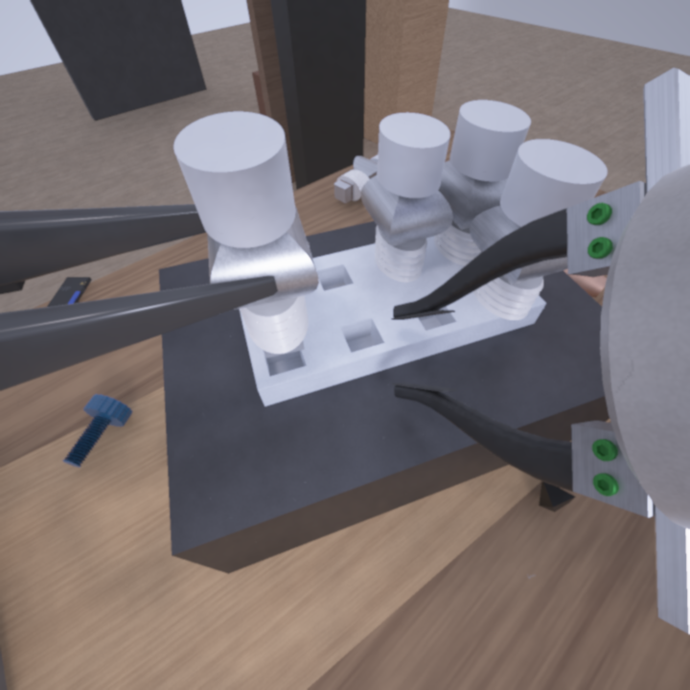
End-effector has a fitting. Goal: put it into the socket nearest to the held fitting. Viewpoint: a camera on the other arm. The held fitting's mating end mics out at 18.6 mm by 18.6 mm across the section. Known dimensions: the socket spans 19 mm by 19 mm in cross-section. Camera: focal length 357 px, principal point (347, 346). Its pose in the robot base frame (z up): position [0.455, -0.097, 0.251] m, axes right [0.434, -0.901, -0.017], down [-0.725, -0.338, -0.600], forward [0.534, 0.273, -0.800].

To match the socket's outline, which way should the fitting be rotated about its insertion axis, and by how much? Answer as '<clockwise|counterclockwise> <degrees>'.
counterclockwise 4
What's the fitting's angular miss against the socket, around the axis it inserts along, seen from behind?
4 degrees clockwise
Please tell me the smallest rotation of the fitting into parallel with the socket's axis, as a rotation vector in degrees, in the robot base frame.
[0, 0, 0]
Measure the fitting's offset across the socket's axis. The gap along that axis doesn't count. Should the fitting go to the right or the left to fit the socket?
It should go to the left.
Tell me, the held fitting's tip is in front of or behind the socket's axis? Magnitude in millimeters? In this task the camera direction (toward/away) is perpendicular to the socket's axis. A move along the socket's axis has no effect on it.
Behind, 1 mm
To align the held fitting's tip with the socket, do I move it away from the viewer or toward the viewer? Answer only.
Toward
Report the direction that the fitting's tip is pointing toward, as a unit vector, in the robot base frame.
[0.00, 0.00, -1.00]
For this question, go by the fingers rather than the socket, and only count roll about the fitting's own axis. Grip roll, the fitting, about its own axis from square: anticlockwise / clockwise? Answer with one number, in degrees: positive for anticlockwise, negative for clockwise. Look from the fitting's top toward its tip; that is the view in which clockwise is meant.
-1
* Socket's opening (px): (284, 356)
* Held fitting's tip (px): (282, 339)
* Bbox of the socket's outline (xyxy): [262, 338, 306, 376]
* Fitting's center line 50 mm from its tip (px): (261, 259)
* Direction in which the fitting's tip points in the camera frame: [0.02, 0.60, 0.80]
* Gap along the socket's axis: 12 mm
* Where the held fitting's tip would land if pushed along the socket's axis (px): (286, 353)
